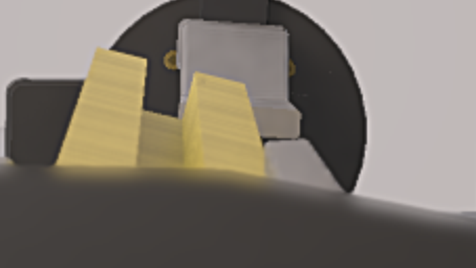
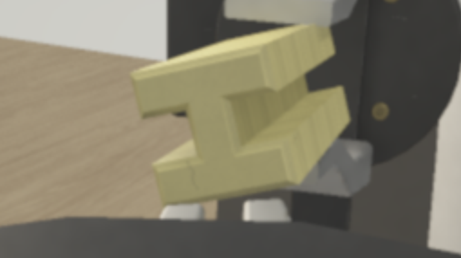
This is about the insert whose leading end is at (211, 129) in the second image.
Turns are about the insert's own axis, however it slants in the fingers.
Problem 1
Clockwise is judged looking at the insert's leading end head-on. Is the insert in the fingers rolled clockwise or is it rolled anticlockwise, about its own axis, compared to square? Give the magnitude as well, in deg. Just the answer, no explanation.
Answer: anticlockwise, 18°

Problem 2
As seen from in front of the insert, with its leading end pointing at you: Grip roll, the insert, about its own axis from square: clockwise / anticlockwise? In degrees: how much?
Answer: anticlockwise, 18°

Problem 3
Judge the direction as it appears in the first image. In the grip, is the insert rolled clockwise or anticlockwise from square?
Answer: clockwise

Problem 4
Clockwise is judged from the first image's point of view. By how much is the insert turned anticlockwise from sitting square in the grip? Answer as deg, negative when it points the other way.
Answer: -18

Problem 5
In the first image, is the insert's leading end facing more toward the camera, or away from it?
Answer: away
